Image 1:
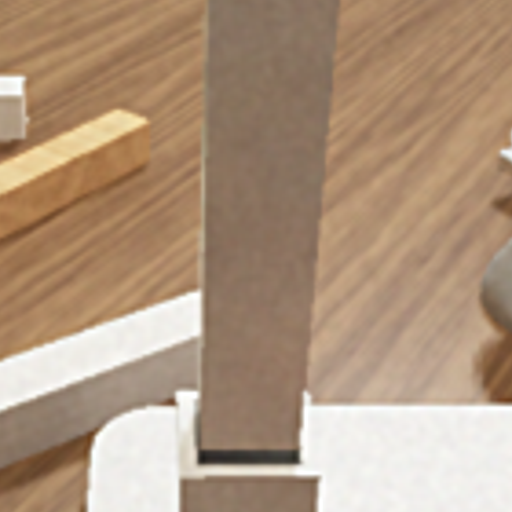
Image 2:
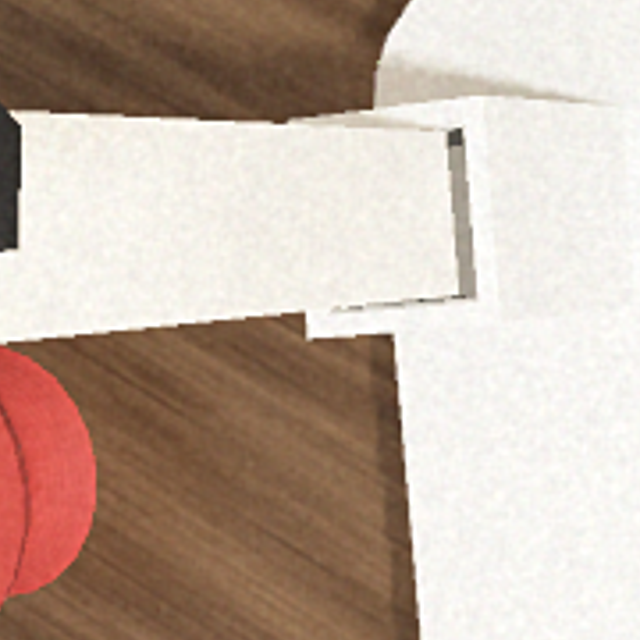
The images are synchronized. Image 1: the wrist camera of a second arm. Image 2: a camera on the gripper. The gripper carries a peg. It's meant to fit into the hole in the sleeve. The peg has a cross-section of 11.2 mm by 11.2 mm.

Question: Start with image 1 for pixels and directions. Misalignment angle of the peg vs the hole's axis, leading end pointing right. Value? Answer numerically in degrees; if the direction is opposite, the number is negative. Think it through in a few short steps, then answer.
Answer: Leading end at [247, 419]
30 mm back along its center line: [259, 179]
If it were straight, that would be at [259, 180]
The difference has a component of 0.1 px left
At about 10.12 px/mm, that's 0.1 / 10.12 = 0.0 mm
Its tail end leans asin(0.0 / 30) = 0° that way
Final answer: 0
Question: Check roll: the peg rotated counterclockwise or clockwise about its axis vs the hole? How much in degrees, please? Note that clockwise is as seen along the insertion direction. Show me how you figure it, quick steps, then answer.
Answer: Across its leading end, its midline runs from [198, 419] to [296, 418]
Matched to the hole, that would run from [198, 419] to [296, 418]
So it's rolled about 0°
Final answer: 0°
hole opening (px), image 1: [246, 431]
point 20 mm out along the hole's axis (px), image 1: [254, 282]
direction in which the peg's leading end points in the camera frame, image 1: [-0.02, 0.79, 0.61]
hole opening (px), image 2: [392, 220]
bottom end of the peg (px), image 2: [381, 221]
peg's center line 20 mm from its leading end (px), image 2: [244, 226]
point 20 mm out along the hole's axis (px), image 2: [256, 225]
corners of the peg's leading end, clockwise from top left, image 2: [304, 149], [445, 131], [459, 295], [320, 307]
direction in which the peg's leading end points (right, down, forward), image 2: [0.42, -0.24, 0.87]
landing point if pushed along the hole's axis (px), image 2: [392, 221]
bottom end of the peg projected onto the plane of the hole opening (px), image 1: [246, 431]
